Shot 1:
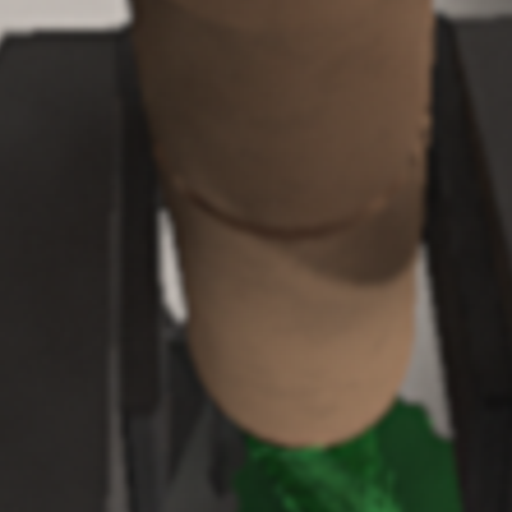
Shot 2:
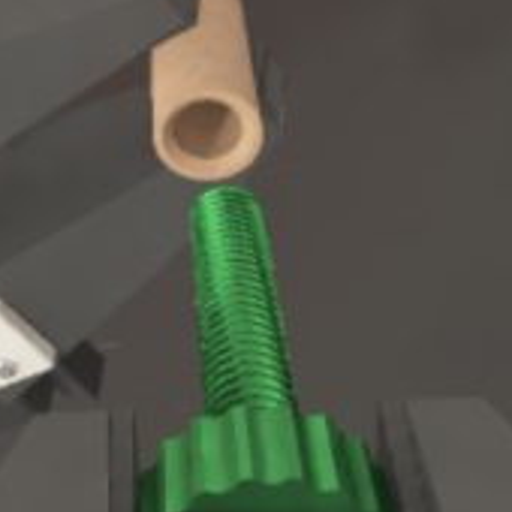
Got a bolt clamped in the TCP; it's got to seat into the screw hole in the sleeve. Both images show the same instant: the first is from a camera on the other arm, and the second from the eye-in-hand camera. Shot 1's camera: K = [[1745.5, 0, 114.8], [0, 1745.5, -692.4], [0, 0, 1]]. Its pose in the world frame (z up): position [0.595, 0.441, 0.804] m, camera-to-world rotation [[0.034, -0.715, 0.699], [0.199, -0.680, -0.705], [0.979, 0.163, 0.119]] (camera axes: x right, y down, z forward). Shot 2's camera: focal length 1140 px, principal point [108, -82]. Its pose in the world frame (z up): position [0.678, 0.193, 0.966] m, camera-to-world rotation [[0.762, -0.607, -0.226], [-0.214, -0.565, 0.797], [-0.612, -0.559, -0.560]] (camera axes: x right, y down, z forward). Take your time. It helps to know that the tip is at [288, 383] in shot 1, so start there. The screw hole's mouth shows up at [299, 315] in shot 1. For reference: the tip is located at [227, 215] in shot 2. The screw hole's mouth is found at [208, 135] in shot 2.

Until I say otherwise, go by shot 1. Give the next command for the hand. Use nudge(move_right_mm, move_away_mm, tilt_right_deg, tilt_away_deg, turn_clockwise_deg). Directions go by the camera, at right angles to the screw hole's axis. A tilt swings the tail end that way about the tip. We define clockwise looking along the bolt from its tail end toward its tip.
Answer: nudge(1.2, -1.0, -6, -4, 0)
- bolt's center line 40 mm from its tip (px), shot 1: [340, 489]
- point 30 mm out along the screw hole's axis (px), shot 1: [308, 445]
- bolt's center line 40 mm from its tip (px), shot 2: [253, 432]
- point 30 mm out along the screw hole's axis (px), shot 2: [221, 276]
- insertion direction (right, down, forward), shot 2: [0.02, -0.41, 0.91]
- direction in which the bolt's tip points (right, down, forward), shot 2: [0.03, -0.30, 0.95]
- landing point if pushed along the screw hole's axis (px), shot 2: [218, 137]
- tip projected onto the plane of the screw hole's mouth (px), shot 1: [281, 300]
